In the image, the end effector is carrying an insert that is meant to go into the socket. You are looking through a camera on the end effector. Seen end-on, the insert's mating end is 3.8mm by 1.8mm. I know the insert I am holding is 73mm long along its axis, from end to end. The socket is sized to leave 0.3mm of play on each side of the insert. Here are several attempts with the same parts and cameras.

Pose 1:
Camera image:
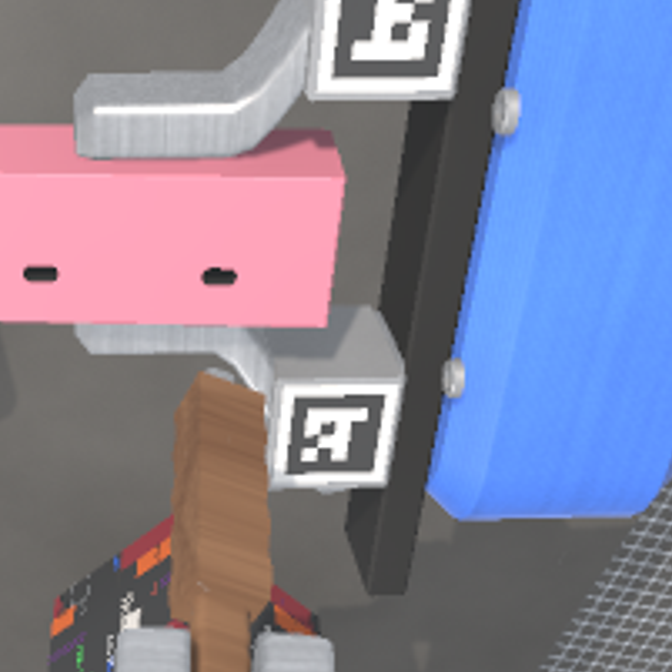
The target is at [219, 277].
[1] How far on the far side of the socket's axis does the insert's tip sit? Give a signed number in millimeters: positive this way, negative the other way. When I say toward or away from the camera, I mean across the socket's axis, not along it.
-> +5.9
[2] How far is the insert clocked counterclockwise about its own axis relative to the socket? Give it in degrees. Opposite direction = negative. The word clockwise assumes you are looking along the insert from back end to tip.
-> -22

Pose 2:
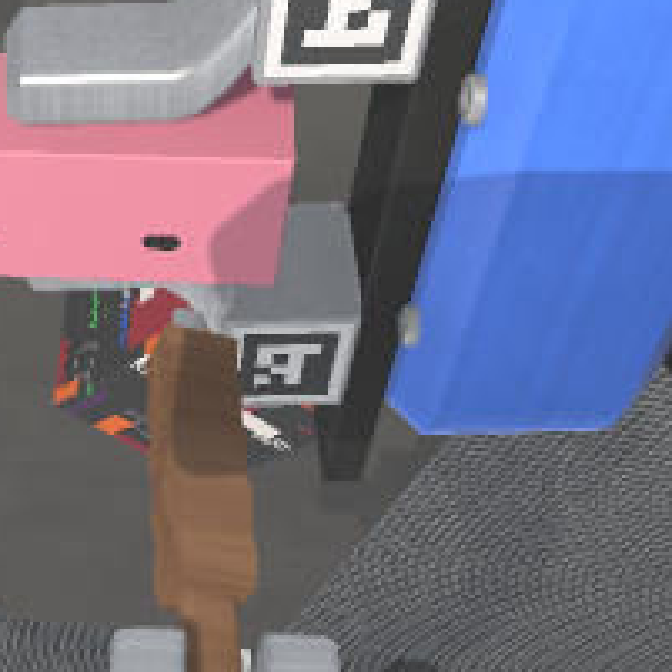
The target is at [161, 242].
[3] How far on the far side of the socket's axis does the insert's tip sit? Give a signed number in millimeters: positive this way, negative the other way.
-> +0.6

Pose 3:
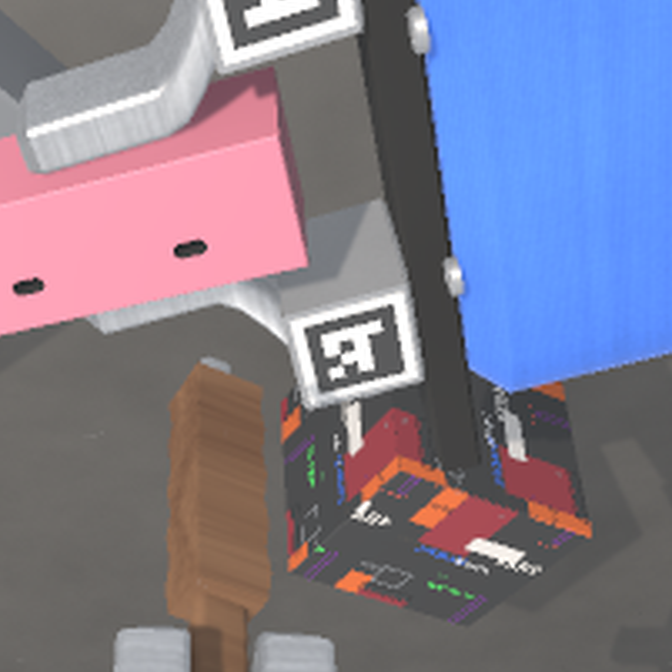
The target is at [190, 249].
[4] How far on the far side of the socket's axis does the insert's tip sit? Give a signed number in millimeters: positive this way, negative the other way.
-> +0.5

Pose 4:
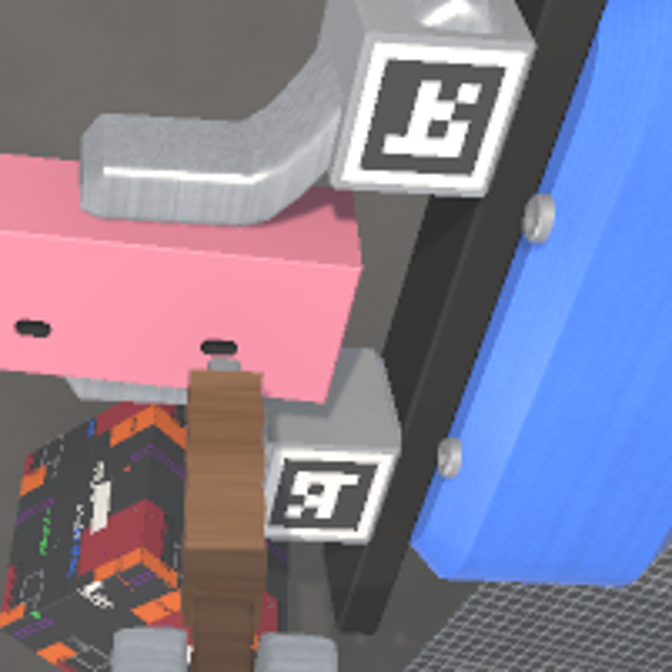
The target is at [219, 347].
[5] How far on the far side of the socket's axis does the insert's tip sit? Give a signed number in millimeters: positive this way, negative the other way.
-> +1.1

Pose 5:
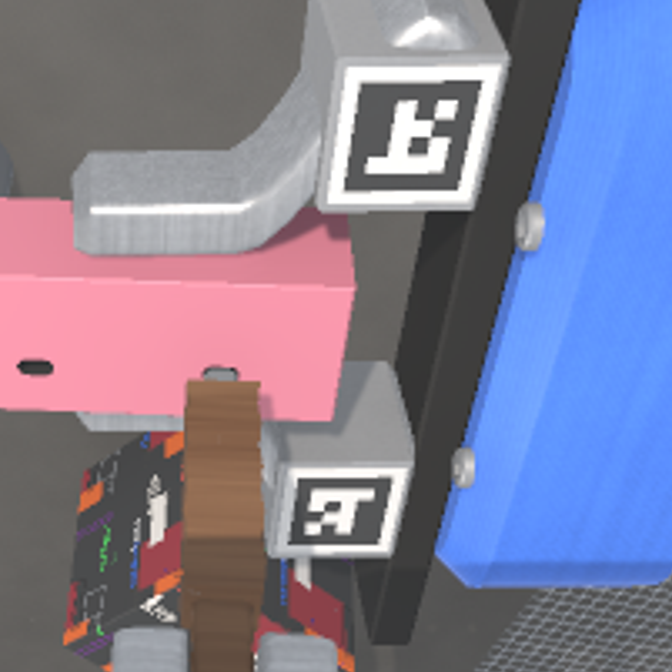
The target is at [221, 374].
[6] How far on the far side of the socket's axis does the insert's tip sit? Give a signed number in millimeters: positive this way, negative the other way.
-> 0.0

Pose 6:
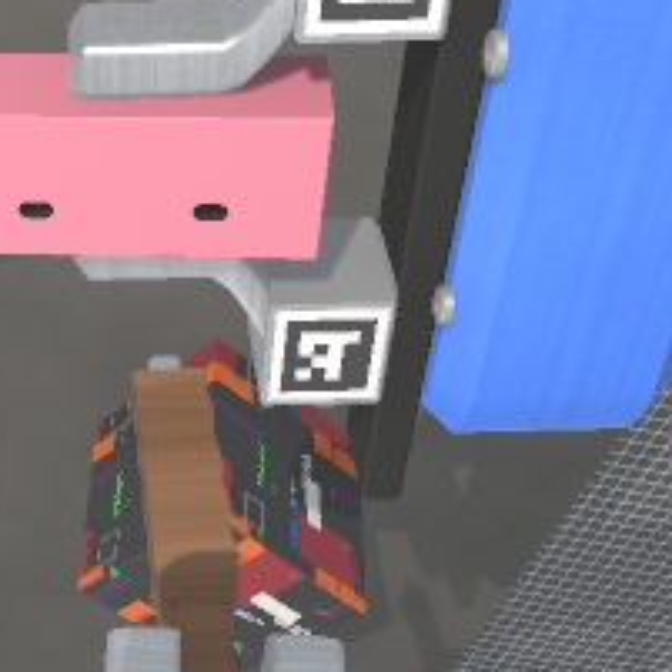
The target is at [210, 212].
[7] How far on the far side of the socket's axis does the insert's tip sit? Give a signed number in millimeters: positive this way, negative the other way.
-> +5.1

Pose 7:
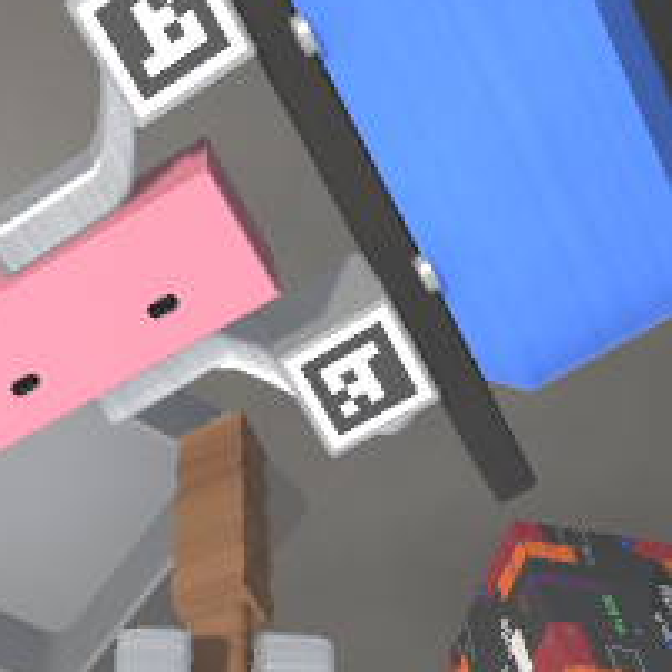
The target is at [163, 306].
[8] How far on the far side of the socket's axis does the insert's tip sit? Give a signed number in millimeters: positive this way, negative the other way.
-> +6.4

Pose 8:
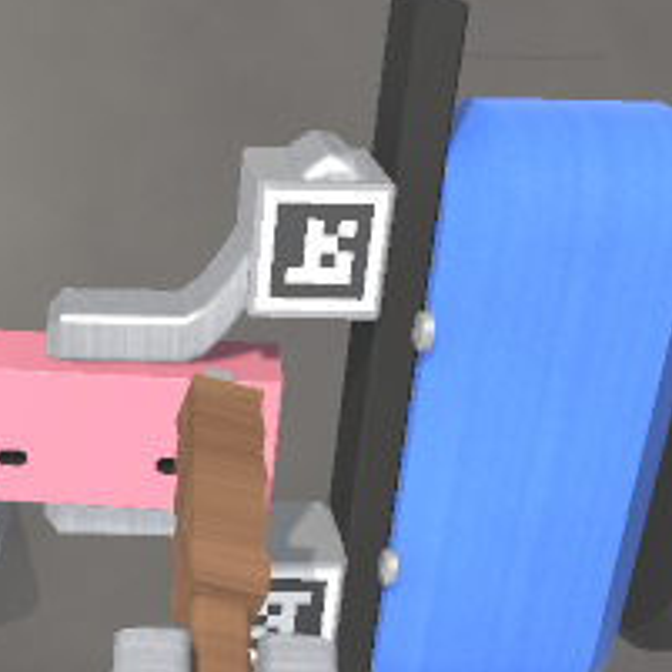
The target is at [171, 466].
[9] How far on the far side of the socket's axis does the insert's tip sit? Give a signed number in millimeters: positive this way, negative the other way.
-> -19.6
